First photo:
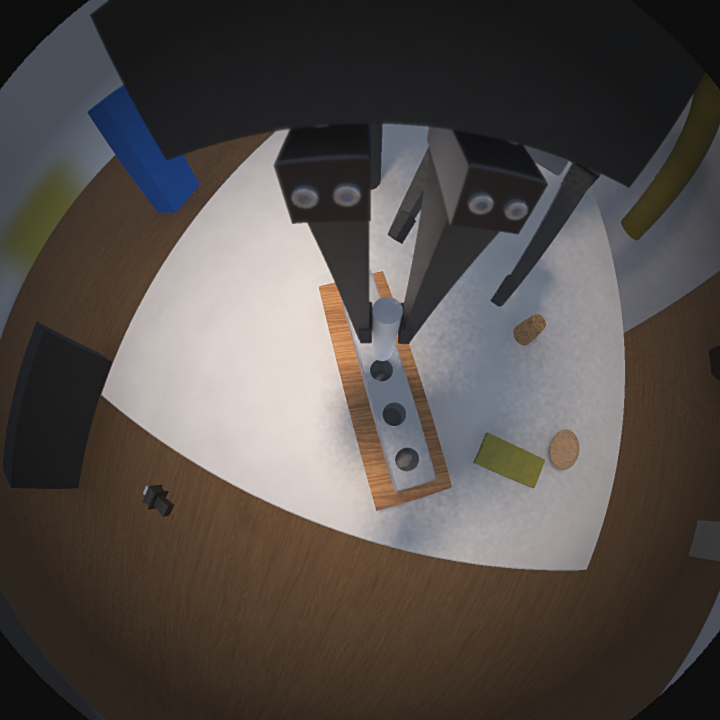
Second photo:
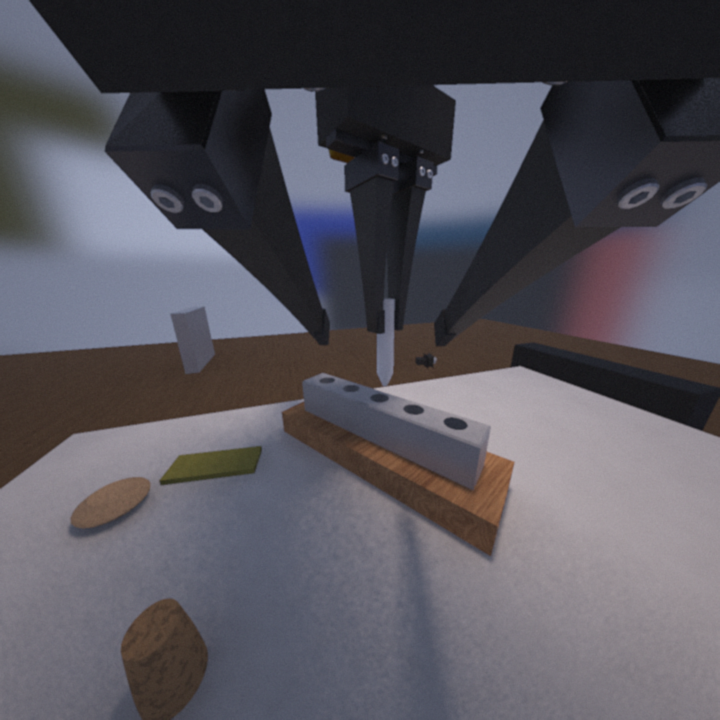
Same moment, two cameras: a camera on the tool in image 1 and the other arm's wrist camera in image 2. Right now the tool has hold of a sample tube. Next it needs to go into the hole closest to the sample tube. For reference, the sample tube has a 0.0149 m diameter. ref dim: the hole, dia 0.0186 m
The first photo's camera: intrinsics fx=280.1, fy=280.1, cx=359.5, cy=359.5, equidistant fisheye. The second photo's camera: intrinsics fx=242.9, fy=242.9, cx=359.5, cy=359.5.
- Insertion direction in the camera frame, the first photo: [0.03, 0.29, 0.96]

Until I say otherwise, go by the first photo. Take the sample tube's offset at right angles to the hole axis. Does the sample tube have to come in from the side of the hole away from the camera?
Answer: Yes

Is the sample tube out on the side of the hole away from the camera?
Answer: Yes

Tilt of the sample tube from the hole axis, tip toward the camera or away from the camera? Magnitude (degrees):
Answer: Away, 1°
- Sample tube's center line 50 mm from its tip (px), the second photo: [385, 333]
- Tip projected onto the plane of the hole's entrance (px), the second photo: [384, 400]
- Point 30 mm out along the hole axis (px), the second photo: [379, 369]
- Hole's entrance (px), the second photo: [379, 397]
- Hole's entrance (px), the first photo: [381, 370]
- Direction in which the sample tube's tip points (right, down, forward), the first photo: [0.04, 0.27, 0.96]
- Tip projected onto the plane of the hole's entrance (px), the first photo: [380, 361]
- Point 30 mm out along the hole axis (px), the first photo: [383, 359]
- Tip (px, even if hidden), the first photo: [381, 356]
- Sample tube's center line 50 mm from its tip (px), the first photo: [384, 331]
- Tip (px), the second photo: [384, 385]
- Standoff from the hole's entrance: 15.4 mm

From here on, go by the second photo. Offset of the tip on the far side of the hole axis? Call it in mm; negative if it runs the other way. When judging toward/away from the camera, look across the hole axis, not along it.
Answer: -4.6

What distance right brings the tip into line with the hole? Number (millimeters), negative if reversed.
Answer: -5.0

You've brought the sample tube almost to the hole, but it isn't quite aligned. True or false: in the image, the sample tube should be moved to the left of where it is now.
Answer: True
